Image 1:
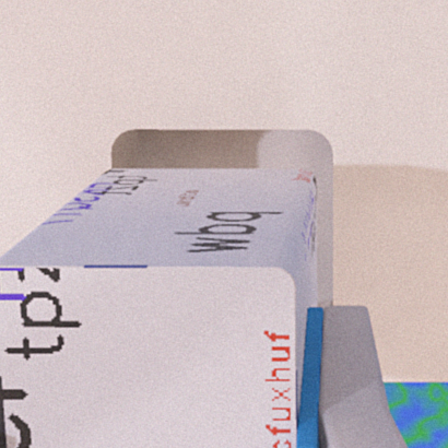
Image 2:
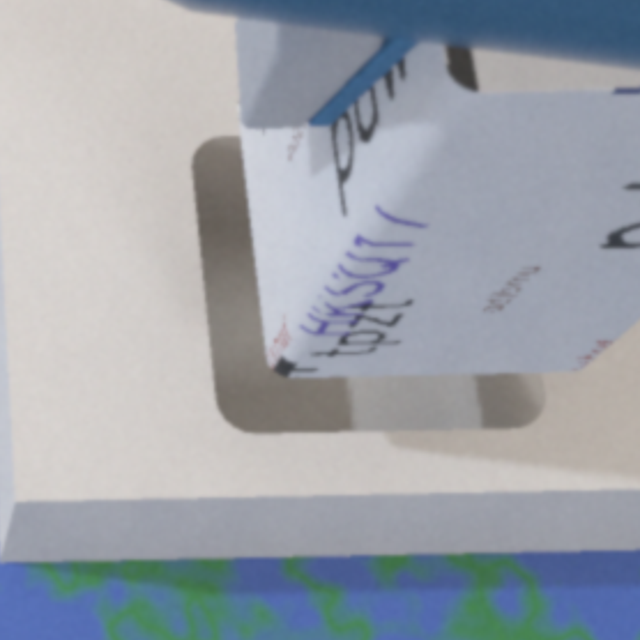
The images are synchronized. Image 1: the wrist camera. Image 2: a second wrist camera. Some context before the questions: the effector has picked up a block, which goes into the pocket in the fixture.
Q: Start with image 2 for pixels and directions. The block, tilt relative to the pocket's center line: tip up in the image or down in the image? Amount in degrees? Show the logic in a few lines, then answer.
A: Tip at (407, 226)
30 mm back along its center line: (511, 76)
If it were straight, that would be at (512, 77)
The difference has a component of 0.2 px up in the image
At about 11.19 px/mm, that's 0.2 / 11.19 = 0.0 mm
Its rear end leans asin(0.0 / 30) = 0° that way
=> 0°
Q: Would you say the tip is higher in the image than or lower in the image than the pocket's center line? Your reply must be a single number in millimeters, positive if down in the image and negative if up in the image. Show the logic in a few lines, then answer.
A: Tip at (407, 226), pocket at (363, 276)
Gap along the axis ≈ 16.6 mm
Pushed straight in, it lands at (363, 289)
Its miss has a component of 12.6 px down in the image
Scale that way ≈ 8.9 px/mm
Offset = 12.6 / 8.9 = 1.4 mm
=> +1.4
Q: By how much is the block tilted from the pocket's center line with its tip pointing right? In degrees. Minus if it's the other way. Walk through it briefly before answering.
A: Tip at (407, 226)
30 mm back along its center line: (511, 76)
If it were straight, that would be at (512, 77)
The difference has a component of 0.7 px left
At about 12.54 px/mm, that's 0.7 / 12.54 = 0.1 mm
Its rear end leans asin(0.1 / 30) = 0° that way
=> 0
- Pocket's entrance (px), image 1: (224, 238)
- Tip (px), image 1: (211, 273)
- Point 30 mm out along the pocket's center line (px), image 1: (199, 288)
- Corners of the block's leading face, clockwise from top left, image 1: (99, 168), (316, 169), (317, 374), (110, 373)
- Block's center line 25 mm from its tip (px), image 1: (186, 324)
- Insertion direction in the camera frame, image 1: [0.00, -0.25, 0.97]
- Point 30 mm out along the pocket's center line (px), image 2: (448, 152)
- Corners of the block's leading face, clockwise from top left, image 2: (235, 91), (536, 85), (593, 371), (268, 378)
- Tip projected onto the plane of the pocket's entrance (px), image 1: (223, 247)
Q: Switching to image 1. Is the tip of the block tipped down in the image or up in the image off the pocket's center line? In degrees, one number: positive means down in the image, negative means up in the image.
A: 0
